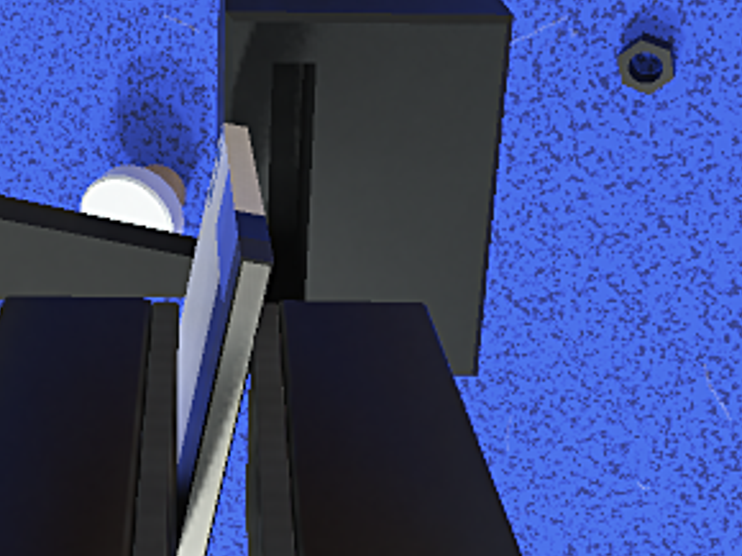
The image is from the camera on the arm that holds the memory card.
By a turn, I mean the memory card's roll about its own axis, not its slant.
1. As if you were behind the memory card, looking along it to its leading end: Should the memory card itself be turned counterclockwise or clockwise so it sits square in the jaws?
counterclockwise
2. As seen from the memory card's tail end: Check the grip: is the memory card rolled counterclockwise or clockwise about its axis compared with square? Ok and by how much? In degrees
clockwise, 11 degrees
